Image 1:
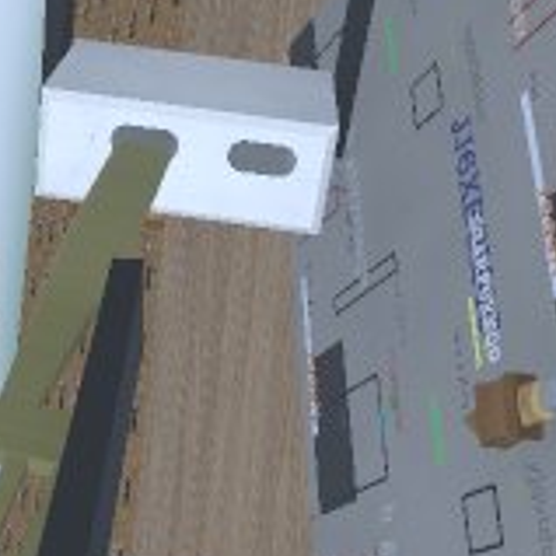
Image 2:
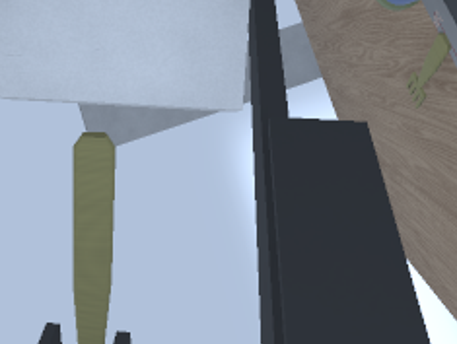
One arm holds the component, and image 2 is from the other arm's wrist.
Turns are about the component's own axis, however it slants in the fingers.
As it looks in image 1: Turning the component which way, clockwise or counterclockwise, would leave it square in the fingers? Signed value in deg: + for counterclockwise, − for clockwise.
10
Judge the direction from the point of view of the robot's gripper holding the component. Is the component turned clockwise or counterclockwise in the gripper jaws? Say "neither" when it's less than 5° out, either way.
clockwise
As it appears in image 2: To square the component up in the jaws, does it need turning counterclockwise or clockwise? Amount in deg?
clockwise, 10°
